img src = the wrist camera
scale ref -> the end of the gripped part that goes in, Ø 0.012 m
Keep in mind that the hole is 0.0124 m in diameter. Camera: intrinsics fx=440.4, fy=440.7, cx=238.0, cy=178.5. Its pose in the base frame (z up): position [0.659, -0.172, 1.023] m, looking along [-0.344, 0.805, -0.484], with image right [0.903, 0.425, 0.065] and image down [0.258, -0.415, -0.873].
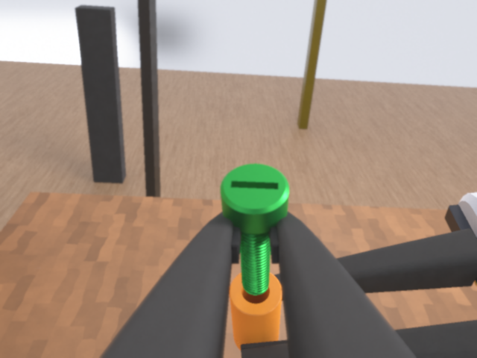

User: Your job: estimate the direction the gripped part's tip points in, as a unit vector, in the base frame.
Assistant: [-0.04, 0.30, -0.95]
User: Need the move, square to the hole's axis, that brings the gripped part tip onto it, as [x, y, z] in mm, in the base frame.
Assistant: [0.0, 0.0, 0.0]
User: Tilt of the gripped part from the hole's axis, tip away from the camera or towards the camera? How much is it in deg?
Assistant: 0.0°
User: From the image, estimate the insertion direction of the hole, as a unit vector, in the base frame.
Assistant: [-0.04, 0.30, -0.95]
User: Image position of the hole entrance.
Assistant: (255, 290)
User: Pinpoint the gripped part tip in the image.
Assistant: (255, 283)
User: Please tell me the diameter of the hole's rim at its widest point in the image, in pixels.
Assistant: 28 px
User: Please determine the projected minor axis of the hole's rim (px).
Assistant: 25 px
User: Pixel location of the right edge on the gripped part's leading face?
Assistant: (268, 283)
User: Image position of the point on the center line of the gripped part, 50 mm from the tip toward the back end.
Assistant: (254, 207)
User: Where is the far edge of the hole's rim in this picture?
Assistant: (255, 278)
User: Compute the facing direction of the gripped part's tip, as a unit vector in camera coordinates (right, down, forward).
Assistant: [0.03, 0.69, 0.72]
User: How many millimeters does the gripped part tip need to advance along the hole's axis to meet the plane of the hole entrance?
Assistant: 6.2 mm
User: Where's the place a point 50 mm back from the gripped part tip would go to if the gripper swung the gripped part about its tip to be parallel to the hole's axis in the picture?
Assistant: (254, 207)
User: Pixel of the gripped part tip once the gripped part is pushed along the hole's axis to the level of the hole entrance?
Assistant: (255, 290)
